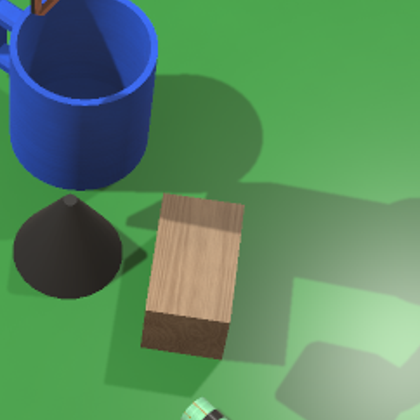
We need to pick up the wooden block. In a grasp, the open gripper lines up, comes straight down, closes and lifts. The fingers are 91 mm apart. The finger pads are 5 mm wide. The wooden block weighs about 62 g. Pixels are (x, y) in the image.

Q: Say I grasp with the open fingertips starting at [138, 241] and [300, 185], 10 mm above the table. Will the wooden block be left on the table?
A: Yes.
